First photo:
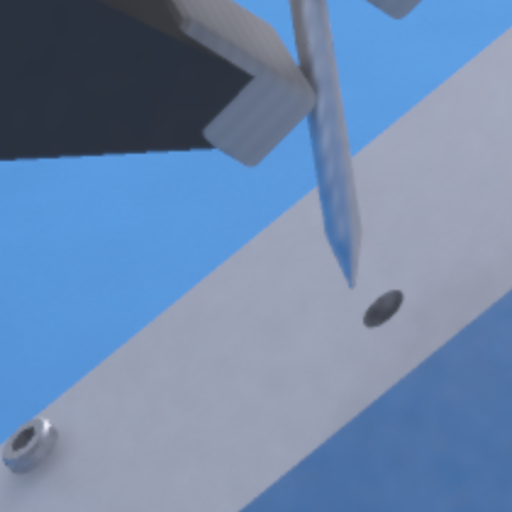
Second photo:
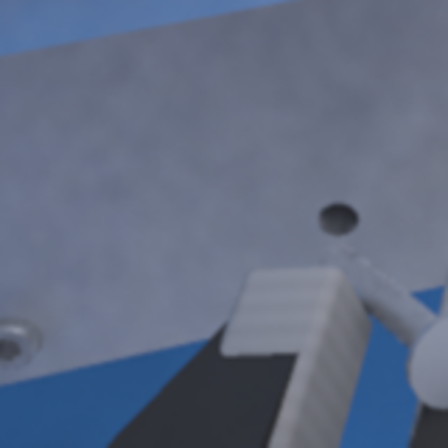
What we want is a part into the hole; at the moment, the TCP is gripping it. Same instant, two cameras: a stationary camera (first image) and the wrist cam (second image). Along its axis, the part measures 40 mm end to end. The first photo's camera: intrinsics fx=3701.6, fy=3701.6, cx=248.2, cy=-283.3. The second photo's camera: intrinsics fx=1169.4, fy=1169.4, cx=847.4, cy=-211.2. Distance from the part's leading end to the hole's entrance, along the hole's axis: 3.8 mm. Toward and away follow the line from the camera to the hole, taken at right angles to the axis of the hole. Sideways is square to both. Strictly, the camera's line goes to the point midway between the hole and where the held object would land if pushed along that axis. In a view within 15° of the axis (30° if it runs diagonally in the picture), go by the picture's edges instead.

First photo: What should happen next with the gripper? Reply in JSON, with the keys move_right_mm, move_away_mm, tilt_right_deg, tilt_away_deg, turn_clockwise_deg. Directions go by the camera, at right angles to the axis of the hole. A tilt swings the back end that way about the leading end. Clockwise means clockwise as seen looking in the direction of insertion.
{"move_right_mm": 0.8, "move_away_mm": 0.6, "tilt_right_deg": -32, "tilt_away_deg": -13, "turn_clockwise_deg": 0}
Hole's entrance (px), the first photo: (383, 308)
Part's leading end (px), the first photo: (352, 287)
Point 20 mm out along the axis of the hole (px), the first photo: (243, 151)
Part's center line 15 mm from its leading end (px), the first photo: (325, 116)
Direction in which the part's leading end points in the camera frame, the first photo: [0.15, 0.99, 0.05]
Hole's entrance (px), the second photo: (338, 219)
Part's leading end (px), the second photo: (324, 249)
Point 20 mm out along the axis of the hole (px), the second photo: (290, 356)
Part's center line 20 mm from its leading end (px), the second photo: (381, 297)
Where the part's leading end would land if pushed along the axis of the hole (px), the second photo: (333, 226)
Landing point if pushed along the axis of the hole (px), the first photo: (378, 317)
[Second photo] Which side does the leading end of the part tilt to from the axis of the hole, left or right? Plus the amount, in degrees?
18° left
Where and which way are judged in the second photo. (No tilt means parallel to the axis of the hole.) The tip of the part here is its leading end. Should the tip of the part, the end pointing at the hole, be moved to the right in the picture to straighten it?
Yes
